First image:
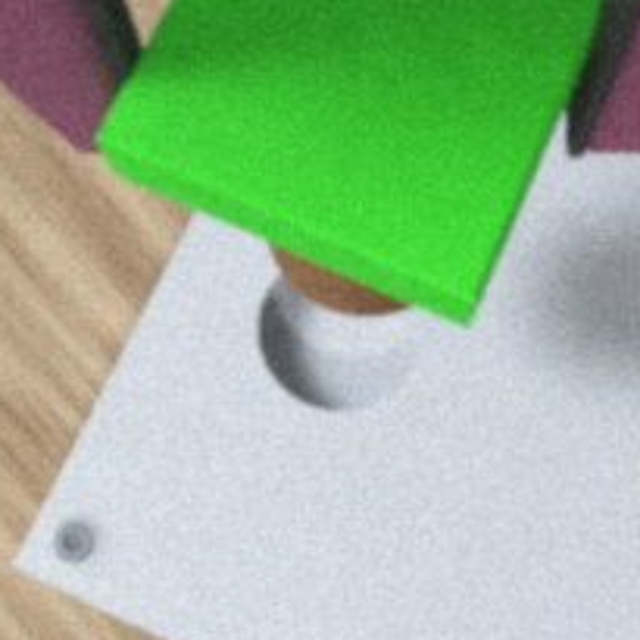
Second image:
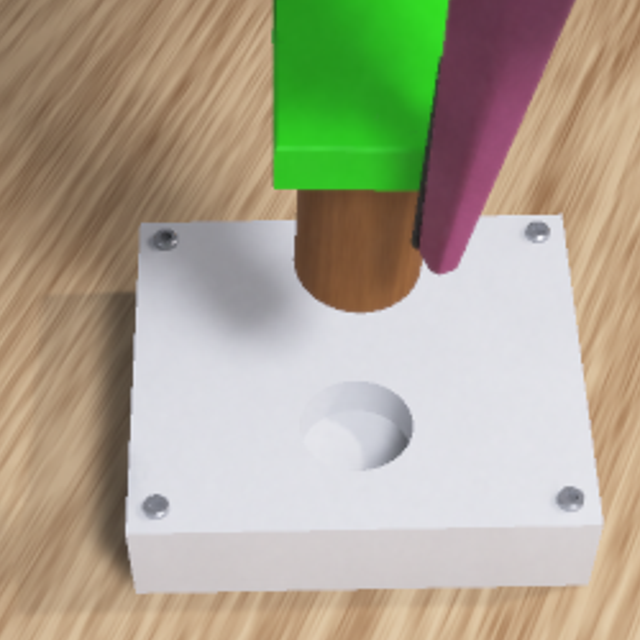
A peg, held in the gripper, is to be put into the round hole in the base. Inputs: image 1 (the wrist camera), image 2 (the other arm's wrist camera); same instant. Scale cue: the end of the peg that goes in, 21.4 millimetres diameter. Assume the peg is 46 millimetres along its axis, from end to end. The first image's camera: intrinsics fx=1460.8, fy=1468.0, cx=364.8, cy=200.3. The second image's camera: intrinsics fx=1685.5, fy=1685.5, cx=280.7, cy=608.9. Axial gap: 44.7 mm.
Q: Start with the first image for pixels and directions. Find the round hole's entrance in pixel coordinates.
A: [338, 329]
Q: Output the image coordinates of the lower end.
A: [367, 220]
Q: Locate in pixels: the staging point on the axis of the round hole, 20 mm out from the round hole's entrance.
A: [353, 291]
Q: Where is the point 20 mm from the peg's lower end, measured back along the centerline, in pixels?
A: [367, 155]
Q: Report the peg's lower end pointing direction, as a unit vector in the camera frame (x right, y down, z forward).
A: [0.00, 0.30, 0.95]
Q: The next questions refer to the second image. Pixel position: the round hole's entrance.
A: [356, 425]
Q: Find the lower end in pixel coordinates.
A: [356, 267]
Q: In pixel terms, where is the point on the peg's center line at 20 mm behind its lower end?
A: [365, 187]
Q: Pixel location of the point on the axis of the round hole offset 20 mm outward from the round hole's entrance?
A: [358, 356]
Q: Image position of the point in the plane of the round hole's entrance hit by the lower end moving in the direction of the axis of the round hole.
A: [352, 431]
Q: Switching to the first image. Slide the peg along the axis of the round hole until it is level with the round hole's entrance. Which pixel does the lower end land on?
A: [331, 319]
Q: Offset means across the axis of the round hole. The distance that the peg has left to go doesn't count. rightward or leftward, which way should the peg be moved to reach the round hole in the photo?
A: rightward
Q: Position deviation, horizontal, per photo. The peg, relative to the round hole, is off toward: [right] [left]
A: Left
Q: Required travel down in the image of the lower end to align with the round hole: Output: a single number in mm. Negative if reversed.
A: 1.3
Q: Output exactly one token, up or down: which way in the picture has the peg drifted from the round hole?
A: up
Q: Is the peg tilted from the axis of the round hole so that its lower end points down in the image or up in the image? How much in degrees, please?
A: 0 degrees
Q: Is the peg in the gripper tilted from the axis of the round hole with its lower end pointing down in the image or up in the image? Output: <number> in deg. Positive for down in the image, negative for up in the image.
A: 0
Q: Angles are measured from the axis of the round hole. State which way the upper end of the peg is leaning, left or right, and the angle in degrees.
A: Left, 6 degrees
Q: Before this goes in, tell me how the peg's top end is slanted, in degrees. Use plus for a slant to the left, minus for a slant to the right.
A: +6°
